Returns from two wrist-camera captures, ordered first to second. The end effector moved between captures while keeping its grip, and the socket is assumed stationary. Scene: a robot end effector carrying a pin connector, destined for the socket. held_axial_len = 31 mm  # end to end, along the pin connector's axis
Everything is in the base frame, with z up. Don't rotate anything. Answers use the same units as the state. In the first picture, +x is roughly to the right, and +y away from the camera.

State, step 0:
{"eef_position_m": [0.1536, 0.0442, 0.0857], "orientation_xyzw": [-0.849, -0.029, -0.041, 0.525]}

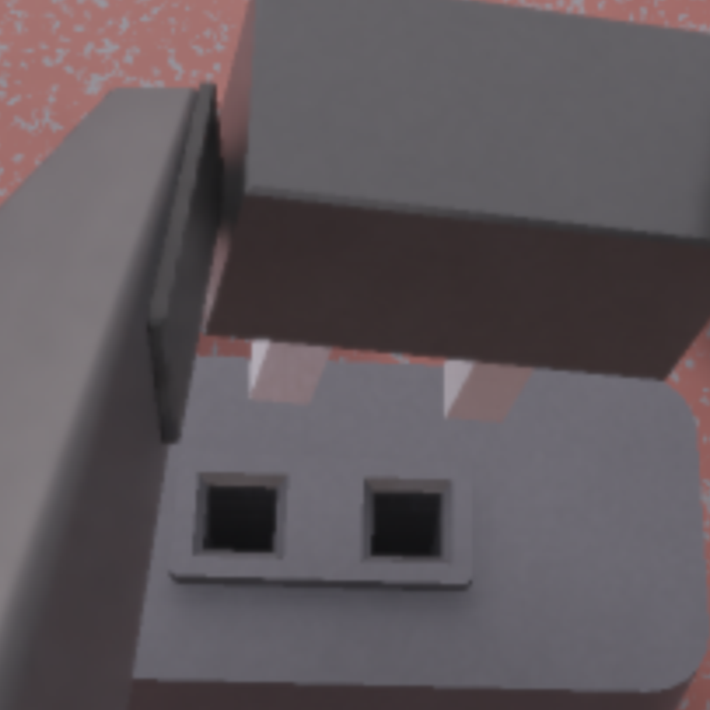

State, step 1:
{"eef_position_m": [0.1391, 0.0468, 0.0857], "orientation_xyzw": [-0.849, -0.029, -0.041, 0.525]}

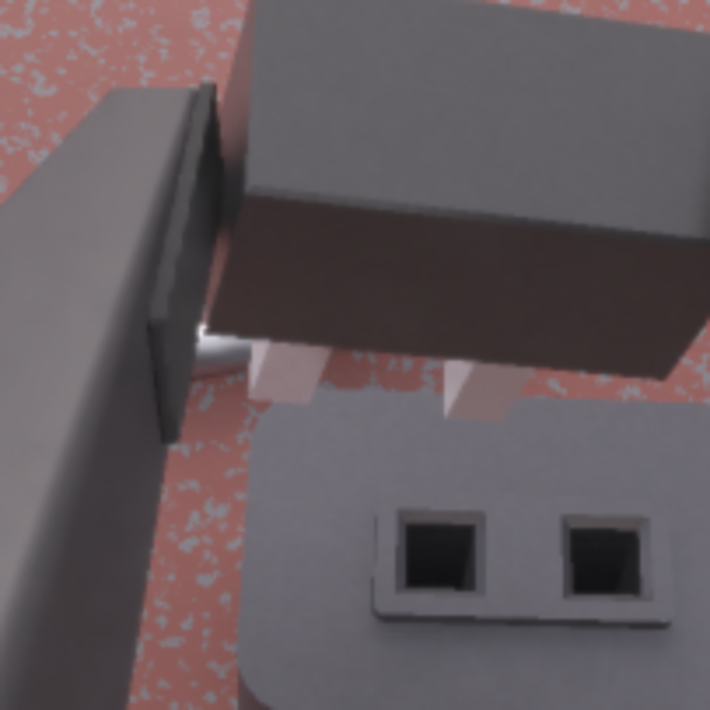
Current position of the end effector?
[0.1391, 0.0468, 0.0857]

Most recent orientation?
[-0.849, -0.029, -0.041, 0.525]

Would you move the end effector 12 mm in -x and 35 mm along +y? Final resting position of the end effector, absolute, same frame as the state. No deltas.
[0.1271, 0.0818, 0.0857]
